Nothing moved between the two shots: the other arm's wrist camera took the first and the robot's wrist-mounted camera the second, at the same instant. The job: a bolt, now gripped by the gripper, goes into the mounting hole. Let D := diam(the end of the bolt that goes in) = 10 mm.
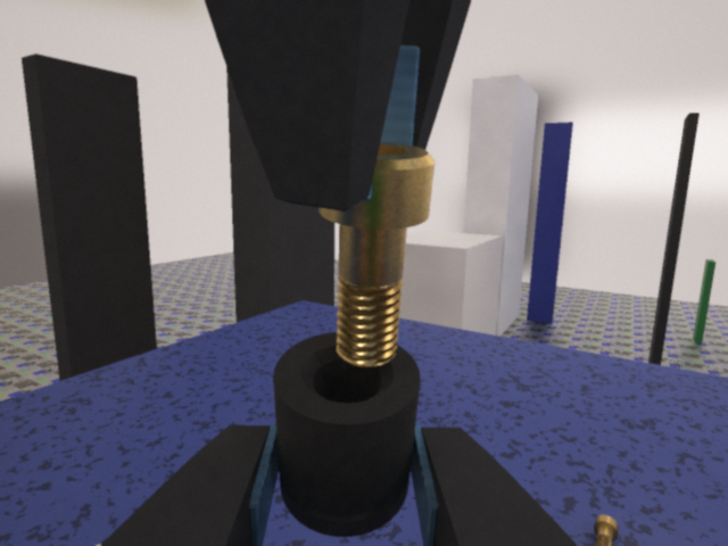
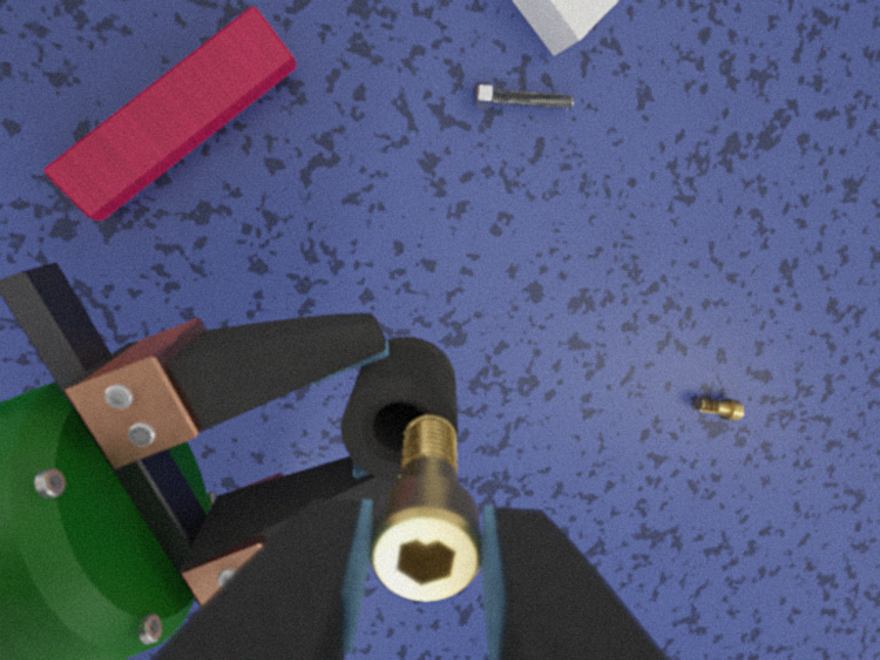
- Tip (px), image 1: (366, 350)
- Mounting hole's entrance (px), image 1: (347, 371)
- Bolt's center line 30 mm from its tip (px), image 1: (376, 165)
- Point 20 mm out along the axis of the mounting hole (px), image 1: (350, 250)
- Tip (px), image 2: (430, 437)
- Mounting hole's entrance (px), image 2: (399, 431)
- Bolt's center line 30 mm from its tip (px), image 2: (426, 549)
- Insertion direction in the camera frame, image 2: [0.01, -0.32, 0.95]
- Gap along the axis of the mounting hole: 0 mm
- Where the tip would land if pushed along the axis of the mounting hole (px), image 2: (430, 436)
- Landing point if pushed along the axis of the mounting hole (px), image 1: (366, 351)
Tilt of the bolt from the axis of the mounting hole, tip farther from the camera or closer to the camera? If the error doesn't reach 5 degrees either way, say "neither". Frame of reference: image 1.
neither
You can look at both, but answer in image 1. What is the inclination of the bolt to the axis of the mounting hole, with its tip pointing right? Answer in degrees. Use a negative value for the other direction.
0
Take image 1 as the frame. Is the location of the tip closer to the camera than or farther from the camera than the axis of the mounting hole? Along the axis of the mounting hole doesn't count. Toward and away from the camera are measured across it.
Farther
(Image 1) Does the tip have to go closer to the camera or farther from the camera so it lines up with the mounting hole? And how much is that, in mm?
Closer, 5 mm
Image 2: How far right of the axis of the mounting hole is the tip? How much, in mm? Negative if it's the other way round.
6
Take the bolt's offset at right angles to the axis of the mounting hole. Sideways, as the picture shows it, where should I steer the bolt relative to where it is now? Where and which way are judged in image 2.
Further left
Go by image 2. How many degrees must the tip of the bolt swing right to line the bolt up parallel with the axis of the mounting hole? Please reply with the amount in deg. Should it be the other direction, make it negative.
0
